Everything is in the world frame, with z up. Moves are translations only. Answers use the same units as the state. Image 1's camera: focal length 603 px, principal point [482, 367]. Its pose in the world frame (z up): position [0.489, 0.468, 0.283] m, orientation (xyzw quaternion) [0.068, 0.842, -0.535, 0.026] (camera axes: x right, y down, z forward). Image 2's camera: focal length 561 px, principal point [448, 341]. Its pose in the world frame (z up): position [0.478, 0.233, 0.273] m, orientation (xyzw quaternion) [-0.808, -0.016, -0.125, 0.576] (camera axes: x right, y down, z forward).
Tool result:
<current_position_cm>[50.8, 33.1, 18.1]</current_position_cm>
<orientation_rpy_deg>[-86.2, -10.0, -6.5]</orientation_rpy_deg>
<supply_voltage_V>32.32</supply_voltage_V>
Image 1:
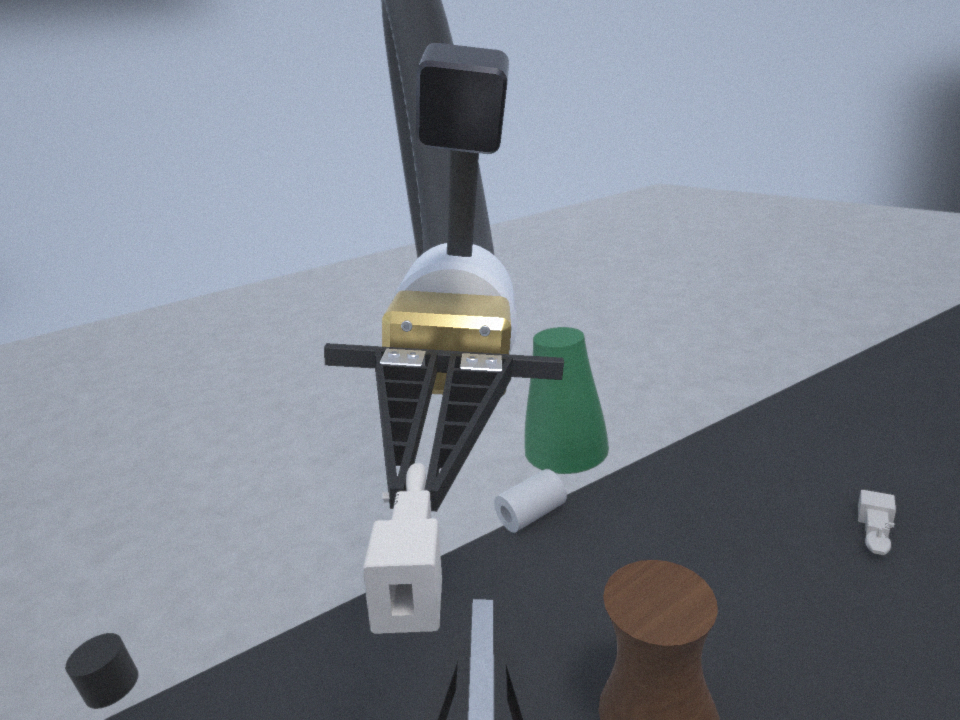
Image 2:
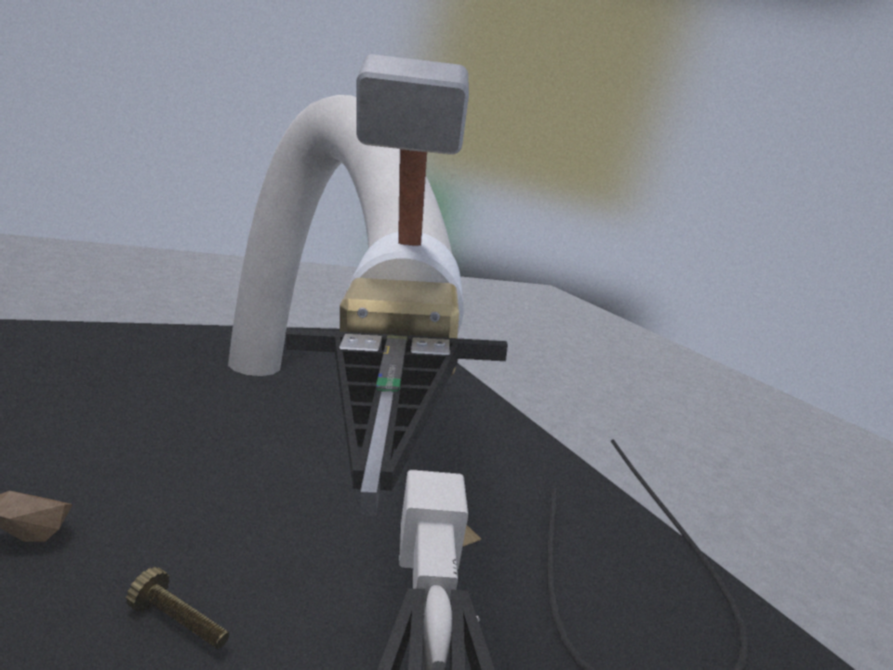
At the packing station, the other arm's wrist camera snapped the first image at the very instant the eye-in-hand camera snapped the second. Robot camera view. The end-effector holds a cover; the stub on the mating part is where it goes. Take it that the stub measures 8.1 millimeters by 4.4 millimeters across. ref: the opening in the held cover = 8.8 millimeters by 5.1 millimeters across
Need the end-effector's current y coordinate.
33.1 cm
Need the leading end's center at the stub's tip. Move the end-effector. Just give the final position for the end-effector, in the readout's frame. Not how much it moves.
[49.1, 33.3, 17.6]
